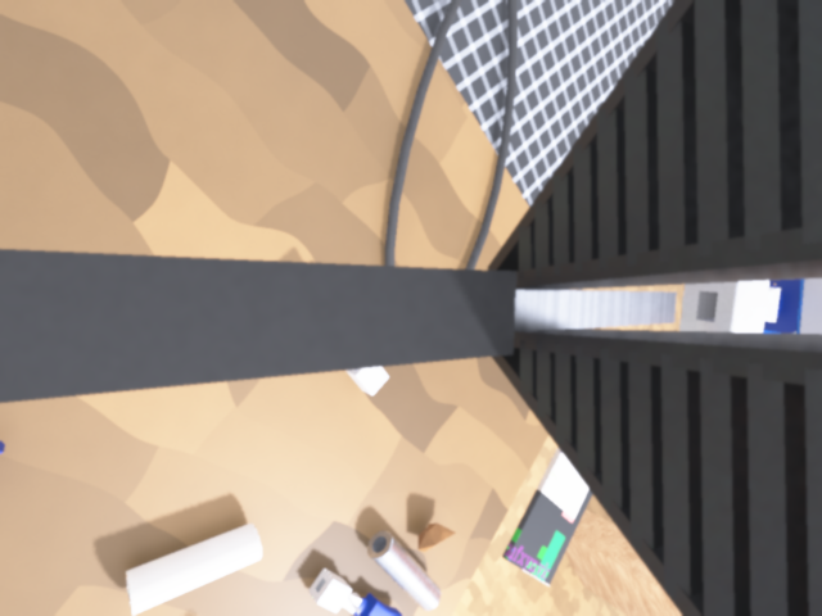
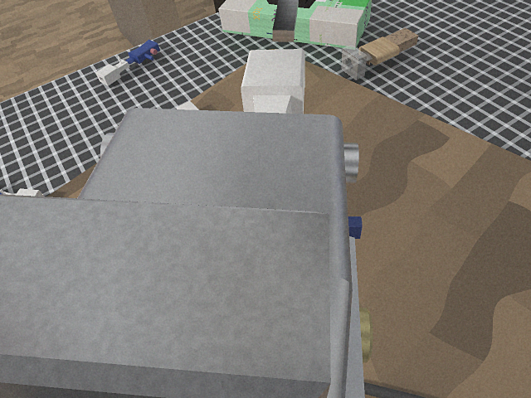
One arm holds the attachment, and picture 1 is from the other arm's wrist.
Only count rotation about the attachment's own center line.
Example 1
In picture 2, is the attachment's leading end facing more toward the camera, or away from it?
away

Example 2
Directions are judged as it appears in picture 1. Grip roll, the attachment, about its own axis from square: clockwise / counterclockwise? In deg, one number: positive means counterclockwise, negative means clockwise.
-3

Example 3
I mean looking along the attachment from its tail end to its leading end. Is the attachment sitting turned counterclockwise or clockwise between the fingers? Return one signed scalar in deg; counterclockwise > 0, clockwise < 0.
3
